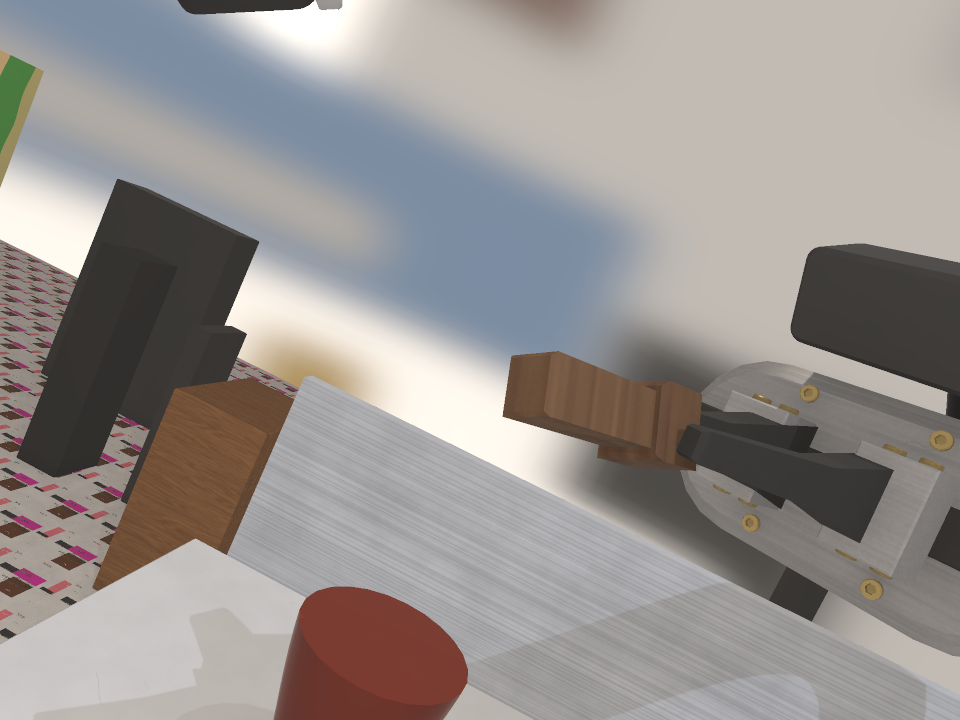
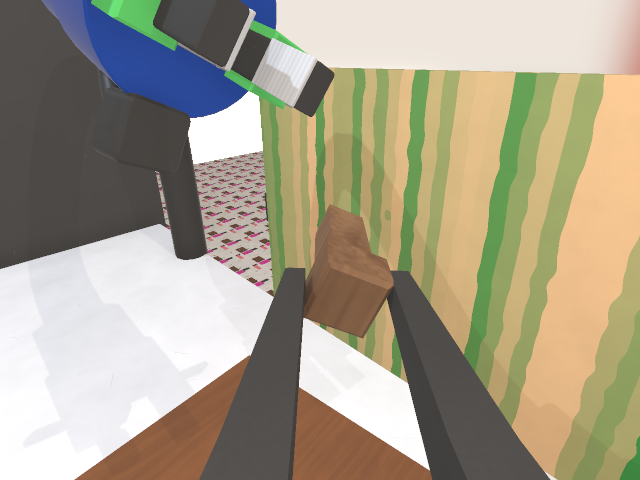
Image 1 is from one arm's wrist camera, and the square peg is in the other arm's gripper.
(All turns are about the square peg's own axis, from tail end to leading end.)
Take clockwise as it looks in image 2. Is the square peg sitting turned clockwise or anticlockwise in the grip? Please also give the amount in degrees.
Clockwise, 21.5°
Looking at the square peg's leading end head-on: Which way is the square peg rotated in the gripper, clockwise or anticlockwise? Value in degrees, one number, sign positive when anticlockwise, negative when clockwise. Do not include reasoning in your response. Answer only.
21.5
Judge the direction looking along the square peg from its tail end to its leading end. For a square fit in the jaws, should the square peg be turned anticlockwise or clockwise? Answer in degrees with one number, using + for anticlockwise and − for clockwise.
21.5
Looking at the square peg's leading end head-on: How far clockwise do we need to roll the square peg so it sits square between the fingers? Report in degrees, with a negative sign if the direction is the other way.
21.5
